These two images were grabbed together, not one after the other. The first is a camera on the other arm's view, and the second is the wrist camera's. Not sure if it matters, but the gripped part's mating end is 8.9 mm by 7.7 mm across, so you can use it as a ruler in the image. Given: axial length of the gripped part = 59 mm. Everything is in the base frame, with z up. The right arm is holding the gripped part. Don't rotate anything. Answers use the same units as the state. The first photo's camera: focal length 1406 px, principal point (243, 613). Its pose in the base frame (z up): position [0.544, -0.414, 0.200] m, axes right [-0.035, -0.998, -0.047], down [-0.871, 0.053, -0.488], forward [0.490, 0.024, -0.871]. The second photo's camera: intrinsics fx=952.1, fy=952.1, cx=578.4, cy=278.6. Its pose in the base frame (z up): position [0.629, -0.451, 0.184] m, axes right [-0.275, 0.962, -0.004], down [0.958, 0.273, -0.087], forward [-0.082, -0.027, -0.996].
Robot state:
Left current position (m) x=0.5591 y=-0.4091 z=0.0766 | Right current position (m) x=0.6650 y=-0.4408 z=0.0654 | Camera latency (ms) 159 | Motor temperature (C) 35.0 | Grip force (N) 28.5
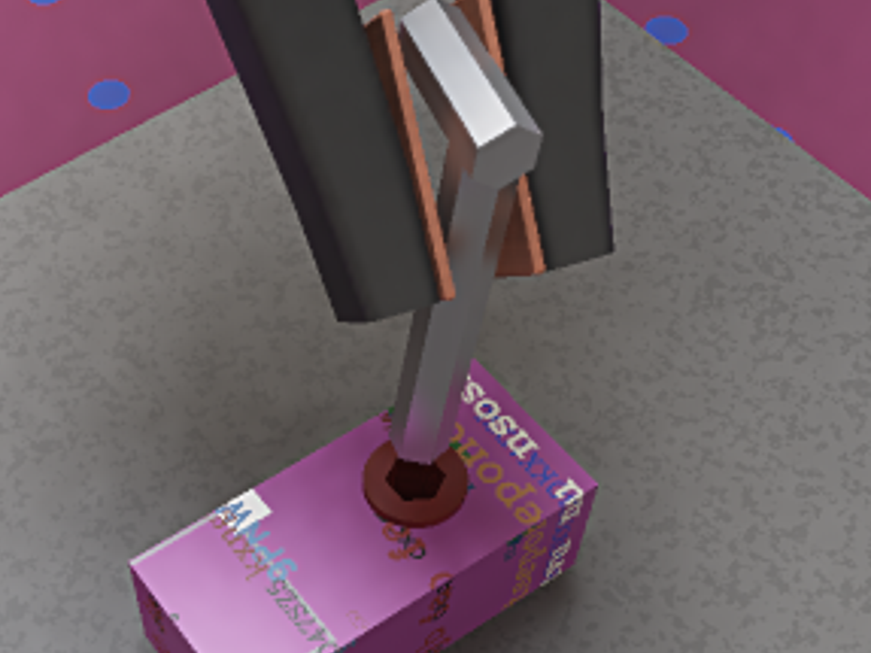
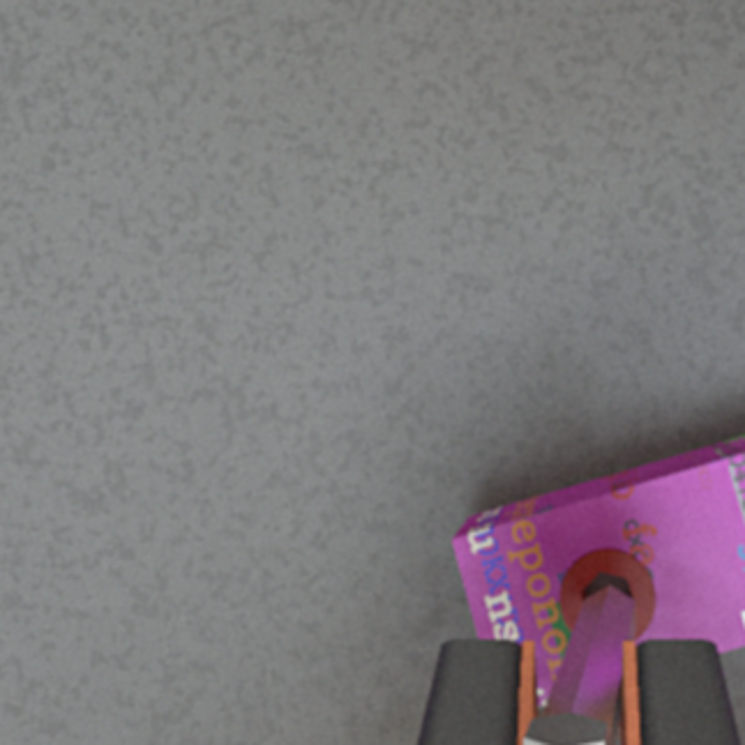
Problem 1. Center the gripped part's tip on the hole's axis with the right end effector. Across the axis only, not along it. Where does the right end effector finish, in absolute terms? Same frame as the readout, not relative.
x=0.6650 y=-0.4409 z=0.0654

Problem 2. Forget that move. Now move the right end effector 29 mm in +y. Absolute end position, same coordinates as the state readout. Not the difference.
x=0.6650 y=-0.4118 z=0.0654
